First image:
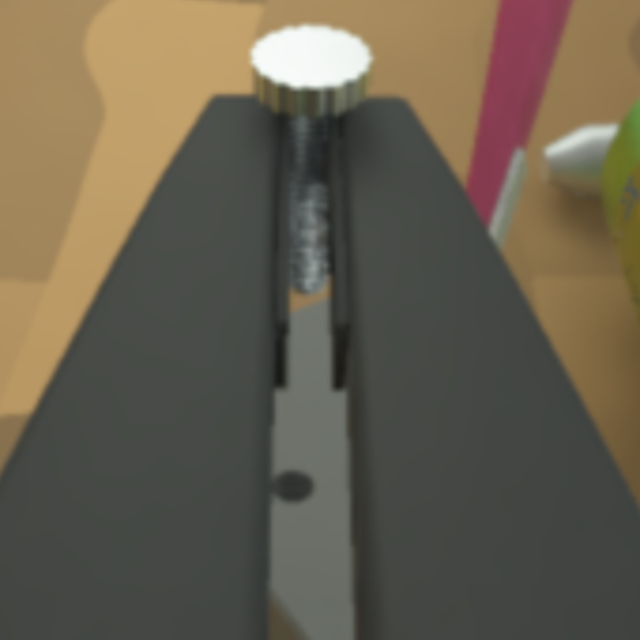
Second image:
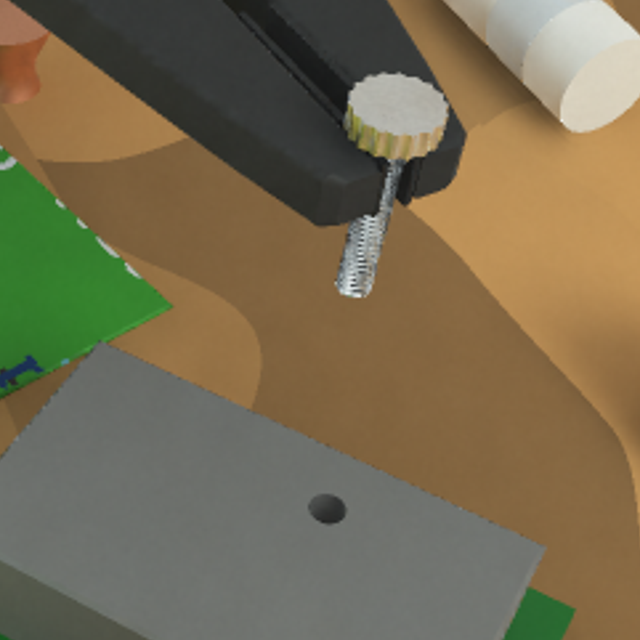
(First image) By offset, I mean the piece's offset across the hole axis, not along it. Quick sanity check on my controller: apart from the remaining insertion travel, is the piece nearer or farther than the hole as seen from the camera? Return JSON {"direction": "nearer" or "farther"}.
{"direction": "nearer"}

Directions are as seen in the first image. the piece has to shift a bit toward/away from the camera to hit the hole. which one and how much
away, 5.1 mm
